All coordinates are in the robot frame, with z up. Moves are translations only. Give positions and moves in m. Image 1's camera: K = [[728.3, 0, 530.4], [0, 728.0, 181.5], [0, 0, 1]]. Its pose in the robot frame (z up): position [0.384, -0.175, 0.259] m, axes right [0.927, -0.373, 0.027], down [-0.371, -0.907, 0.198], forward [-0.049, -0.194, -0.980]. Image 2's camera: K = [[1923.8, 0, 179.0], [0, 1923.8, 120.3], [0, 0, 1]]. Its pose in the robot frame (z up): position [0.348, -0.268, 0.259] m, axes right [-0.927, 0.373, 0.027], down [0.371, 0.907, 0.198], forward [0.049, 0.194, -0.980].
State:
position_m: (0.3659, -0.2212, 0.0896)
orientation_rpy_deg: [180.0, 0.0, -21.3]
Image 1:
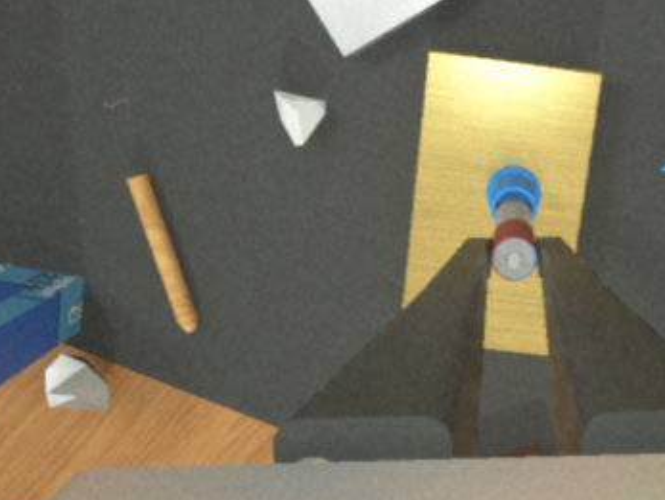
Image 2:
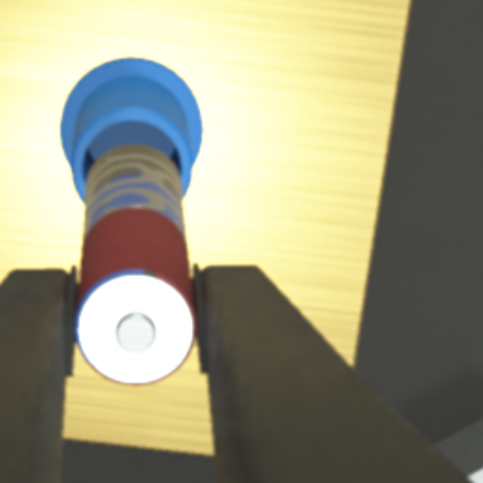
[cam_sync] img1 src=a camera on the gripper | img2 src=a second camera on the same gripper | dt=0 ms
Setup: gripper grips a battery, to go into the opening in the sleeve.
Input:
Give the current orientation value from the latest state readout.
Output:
[180.0, 0.0, -21.3]

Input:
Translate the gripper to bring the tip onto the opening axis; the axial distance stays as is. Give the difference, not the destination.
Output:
(0.0002, 0.0000, 0.0000)
